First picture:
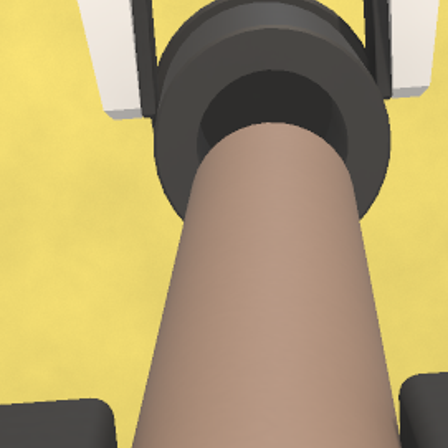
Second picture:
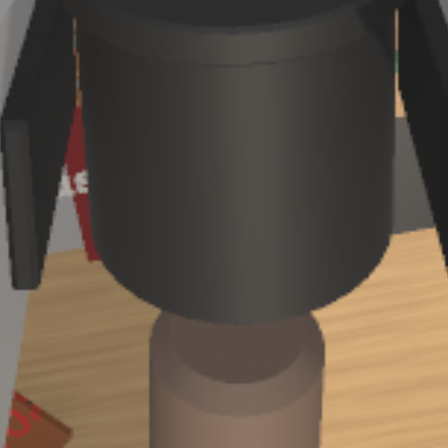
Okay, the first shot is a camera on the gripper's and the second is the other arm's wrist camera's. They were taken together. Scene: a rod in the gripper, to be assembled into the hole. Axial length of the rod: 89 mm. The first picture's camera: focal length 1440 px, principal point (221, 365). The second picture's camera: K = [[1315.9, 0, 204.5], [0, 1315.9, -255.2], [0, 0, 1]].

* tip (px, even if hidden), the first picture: (272, 199)
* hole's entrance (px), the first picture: (272, 146)
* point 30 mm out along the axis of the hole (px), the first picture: (283, 204)
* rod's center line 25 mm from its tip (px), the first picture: (270, 267)
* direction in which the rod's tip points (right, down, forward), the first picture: [0.04, -0.36, 0.93]
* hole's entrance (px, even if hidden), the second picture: (241, 215)
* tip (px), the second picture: (237, 328)
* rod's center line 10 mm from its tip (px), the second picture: (235, 403)
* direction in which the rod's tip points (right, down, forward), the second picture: [0.01, -0.93, -0.36]
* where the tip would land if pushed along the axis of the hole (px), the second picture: (232, 196)
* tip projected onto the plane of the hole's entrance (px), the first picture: (267, 168)

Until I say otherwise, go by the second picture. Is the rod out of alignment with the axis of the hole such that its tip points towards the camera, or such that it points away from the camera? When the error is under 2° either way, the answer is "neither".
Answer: neither

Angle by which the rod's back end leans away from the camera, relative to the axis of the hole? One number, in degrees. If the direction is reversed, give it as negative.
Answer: +1

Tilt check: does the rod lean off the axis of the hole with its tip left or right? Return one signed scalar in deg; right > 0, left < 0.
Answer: +3

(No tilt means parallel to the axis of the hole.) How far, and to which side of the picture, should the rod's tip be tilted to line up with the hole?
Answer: 3° to the left

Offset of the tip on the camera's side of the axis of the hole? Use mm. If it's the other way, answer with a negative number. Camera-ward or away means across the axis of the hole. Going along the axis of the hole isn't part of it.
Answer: -2.7

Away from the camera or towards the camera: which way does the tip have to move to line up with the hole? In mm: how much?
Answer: 2.7 mm towards
